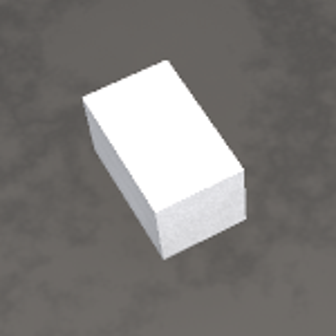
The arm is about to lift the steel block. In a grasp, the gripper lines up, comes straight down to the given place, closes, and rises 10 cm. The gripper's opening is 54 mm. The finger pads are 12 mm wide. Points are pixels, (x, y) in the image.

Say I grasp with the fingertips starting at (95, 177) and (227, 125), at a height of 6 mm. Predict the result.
It's held firmly, and lifts cleanly.
